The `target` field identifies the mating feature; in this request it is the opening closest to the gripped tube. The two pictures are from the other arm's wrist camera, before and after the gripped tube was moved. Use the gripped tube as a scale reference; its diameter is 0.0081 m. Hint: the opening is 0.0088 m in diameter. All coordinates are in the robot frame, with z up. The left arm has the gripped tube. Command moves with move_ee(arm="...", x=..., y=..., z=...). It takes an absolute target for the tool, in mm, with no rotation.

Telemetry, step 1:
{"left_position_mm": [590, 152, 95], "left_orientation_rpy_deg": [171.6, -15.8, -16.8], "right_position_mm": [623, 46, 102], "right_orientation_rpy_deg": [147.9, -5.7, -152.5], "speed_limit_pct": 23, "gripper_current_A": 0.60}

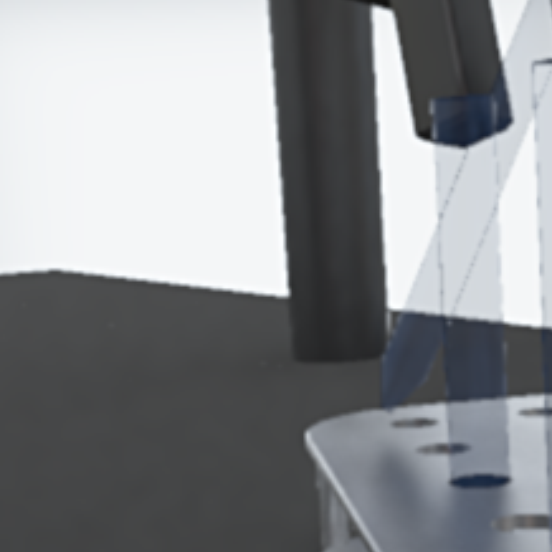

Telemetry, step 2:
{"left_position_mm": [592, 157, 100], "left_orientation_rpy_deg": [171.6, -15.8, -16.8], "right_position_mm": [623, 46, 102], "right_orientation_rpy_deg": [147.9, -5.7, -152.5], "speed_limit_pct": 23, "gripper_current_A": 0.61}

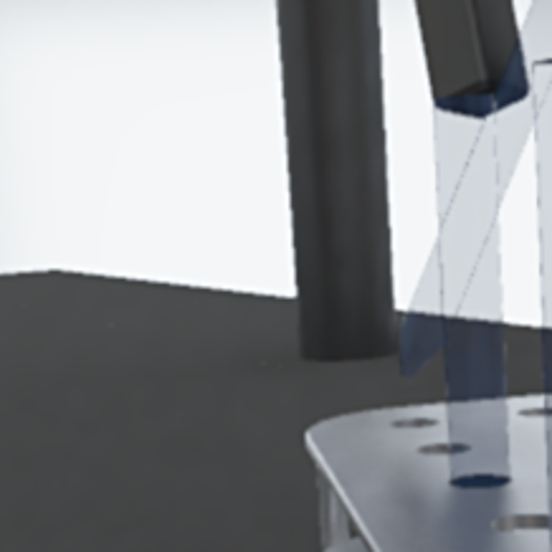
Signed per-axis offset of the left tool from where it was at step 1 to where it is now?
[2, 5, 5]
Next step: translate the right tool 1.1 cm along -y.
move_ee(arm="right", x=623, y=35, z=102)
